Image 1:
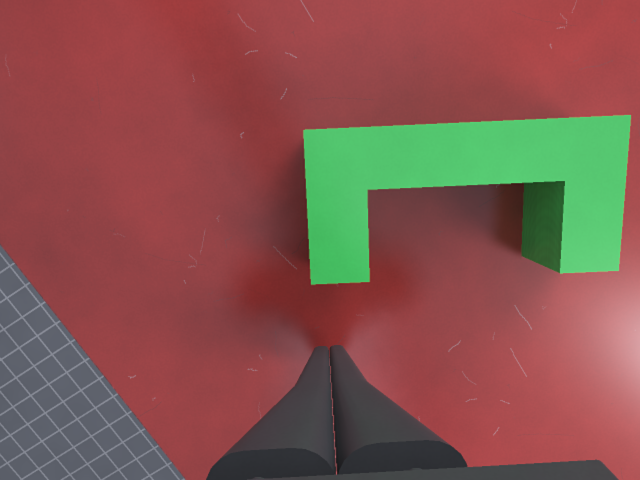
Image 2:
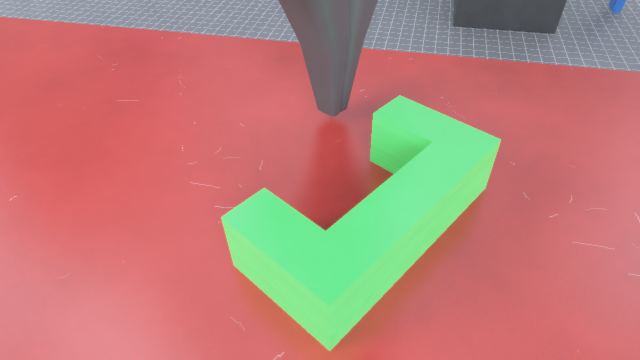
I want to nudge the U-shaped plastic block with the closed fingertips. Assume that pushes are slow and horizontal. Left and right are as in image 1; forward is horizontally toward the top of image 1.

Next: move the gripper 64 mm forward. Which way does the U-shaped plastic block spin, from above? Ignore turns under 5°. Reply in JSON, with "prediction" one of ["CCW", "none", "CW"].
{"prediction": "CW"}
